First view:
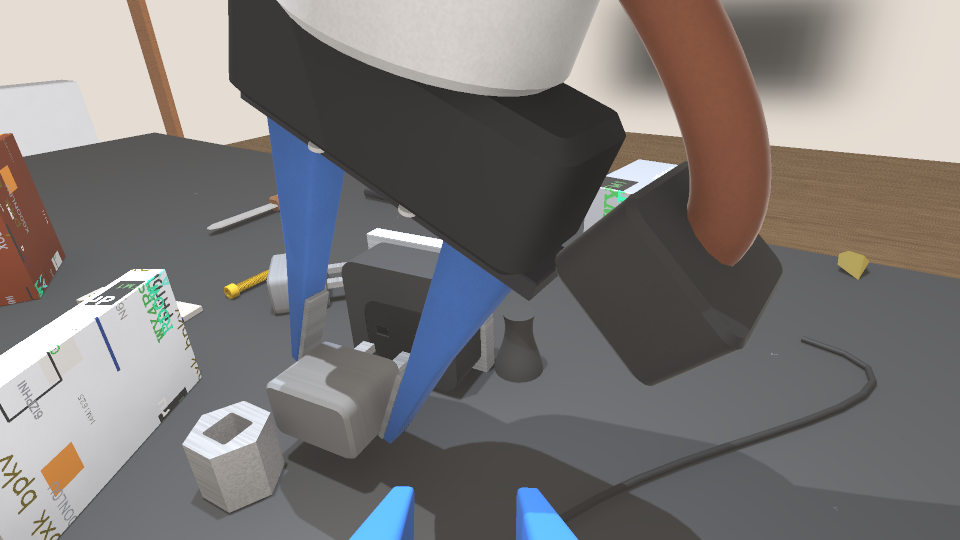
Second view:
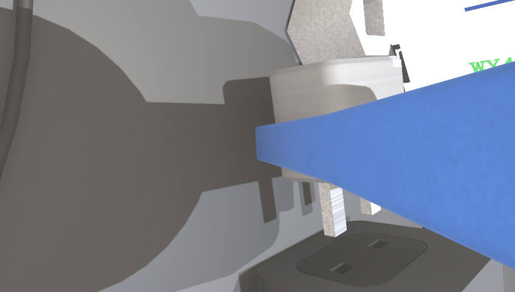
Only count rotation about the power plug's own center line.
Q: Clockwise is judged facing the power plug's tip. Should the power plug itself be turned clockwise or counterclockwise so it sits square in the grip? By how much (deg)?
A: Counterclockwise, 24°

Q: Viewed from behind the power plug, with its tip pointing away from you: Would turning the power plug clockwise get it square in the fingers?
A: Yes

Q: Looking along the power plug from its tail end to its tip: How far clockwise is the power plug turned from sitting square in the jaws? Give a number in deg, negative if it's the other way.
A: -24
